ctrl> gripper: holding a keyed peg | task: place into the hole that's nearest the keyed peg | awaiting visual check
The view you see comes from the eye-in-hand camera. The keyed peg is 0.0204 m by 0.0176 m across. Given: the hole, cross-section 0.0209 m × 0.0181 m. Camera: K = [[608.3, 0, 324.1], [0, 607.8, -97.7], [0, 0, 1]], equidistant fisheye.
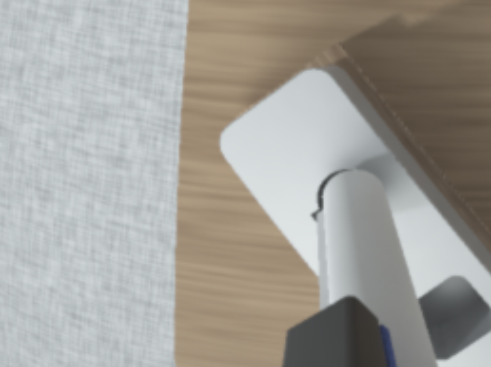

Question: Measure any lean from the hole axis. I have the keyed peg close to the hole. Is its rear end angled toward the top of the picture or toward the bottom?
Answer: Bottom

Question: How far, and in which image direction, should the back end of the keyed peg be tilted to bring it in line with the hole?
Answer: 7.2° to the left

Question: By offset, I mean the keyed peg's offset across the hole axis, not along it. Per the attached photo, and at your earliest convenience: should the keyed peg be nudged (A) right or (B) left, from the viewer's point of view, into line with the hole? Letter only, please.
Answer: B

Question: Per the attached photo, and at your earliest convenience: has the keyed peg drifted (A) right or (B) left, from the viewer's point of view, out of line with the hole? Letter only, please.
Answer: A

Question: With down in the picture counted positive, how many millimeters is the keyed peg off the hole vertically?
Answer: -1 mm

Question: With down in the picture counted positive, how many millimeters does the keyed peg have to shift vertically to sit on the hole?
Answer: 1 mm

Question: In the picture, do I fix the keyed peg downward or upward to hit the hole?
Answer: Fix it downward in the picture.
